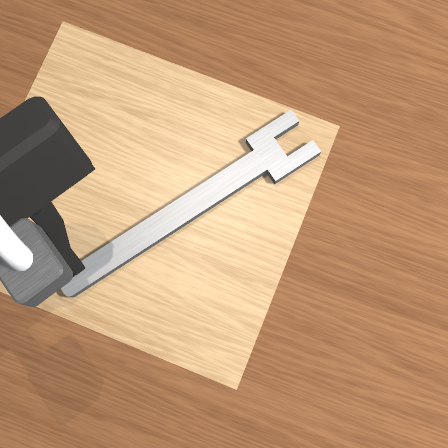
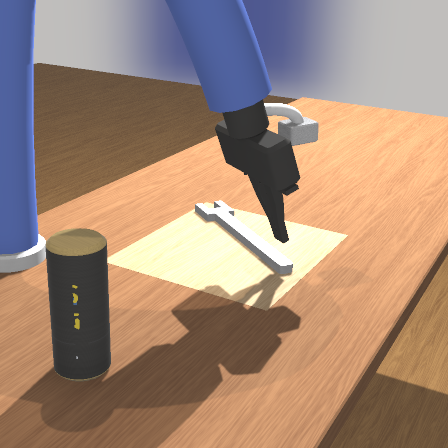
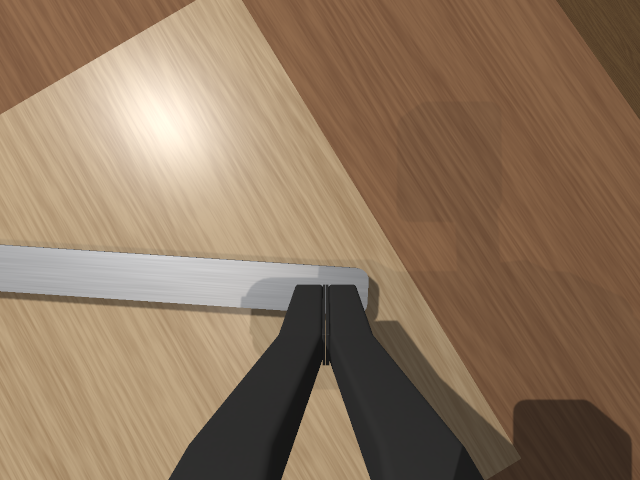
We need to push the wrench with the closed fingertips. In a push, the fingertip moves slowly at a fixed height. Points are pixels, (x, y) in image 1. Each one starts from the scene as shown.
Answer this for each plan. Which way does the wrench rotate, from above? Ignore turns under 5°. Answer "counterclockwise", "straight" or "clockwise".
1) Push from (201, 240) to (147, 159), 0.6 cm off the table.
clockwise
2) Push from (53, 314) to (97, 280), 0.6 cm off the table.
straight
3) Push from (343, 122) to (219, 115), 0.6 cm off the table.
counterclockwise
